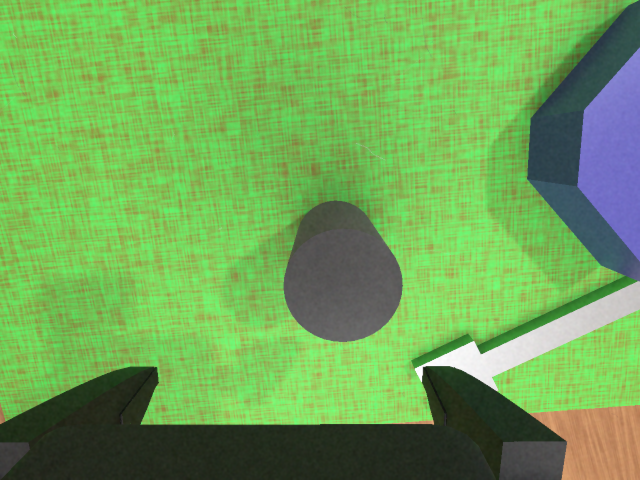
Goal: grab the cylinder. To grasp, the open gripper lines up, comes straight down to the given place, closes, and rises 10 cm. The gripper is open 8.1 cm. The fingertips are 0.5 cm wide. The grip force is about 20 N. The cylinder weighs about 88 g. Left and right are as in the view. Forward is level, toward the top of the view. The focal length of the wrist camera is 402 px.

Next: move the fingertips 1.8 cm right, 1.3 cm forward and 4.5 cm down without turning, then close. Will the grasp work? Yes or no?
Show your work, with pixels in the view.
Open fingertips: [242, 286] and [440, 286]
Their height above the table: 5.0 cm
Way in: clear.
The fingers overlap it by 2.5 cm from their tips.
Width at the pads: 3.9 cm
Once gripped, the pads press on it head-on.
Weight: about 88 g
Center of mass: [338, 258], 0.9 cm horizontally from the middle of where it's gripped
The pads can hold that.
Answer: Yes

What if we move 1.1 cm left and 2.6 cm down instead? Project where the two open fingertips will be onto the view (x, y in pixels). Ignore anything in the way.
[155, 336] and [374, 336]

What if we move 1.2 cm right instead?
[196, 374] and [460, 373]

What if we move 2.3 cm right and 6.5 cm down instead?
[263, 298] and [437, 297]

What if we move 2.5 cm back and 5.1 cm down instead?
[208, 362] and [390, 362]

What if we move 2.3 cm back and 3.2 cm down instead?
[195, 384] and [399, 383]

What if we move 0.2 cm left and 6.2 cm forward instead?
[130, 170] and [426, 168]
